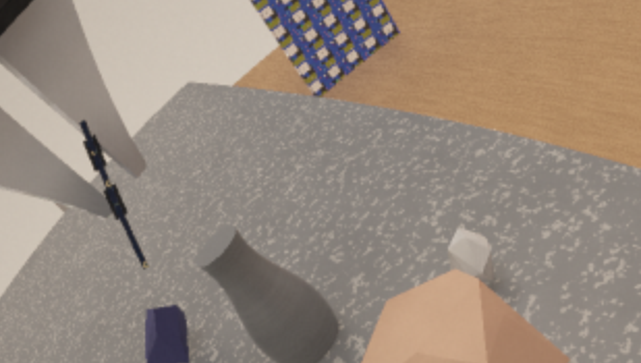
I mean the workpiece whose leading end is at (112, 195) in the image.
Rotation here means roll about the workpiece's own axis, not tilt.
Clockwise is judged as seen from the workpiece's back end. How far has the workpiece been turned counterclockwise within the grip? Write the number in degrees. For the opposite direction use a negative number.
24
